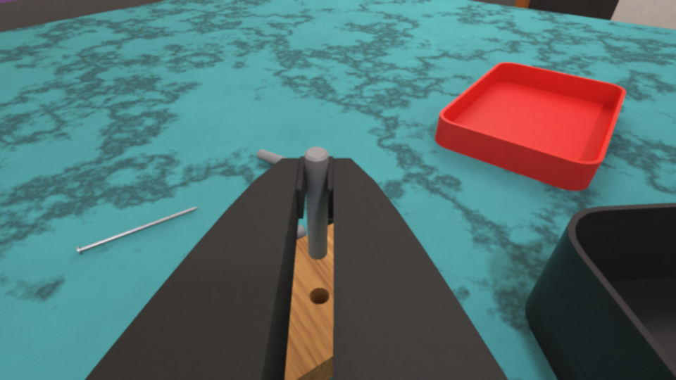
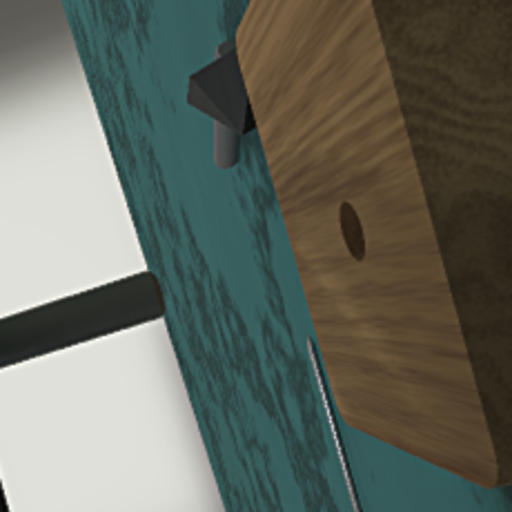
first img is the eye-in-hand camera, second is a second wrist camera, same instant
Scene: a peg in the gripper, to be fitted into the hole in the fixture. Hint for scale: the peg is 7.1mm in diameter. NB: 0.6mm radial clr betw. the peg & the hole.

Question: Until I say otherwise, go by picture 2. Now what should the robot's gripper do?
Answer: Tilt the peg's tail end 3° further from the camera, pivoting on its tip. Then guide it straight in.

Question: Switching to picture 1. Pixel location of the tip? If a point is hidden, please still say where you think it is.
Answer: [317, 253]

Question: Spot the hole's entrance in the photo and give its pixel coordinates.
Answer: [319, 295]

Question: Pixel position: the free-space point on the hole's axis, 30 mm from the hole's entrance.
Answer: [317, 245]

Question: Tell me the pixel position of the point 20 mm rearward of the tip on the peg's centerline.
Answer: [317, 215]

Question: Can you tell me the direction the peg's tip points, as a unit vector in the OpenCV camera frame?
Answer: [-0.03, 0.75, 0.66]

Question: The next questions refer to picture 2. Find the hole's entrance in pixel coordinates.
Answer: [351, 231]

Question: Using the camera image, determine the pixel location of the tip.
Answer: [159, 292]

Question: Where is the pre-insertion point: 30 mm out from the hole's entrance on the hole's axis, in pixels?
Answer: [132, 300]

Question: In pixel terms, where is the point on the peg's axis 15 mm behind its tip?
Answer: [57, 325]

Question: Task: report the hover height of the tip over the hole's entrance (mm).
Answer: 26

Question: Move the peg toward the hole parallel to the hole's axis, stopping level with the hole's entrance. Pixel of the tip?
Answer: [352, 232]

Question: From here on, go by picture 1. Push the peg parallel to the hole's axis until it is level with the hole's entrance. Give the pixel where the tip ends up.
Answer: [319, 296]

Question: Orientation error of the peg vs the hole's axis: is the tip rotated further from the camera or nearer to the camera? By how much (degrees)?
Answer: 3° further

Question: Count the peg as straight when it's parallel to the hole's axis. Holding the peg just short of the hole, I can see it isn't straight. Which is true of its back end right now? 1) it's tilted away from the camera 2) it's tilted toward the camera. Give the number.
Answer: 2

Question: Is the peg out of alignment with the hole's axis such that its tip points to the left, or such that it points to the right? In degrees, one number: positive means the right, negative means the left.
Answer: -1
